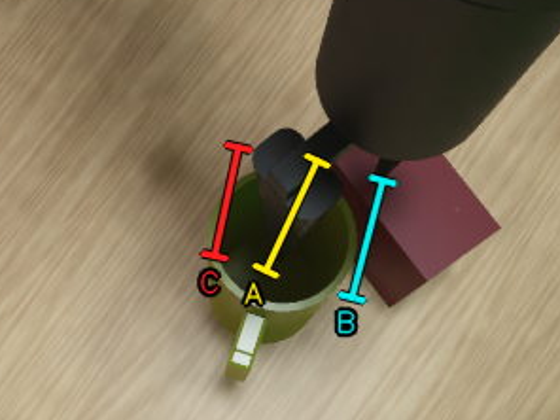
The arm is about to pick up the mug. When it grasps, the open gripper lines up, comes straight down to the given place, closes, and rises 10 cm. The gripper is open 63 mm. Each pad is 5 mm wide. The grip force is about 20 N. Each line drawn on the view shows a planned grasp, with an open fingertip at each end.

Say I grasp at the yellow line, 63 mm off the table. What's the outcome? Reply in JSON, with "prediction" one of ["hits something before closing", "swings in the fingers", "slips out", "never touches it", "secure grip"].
{"prediction": "secure grip"}
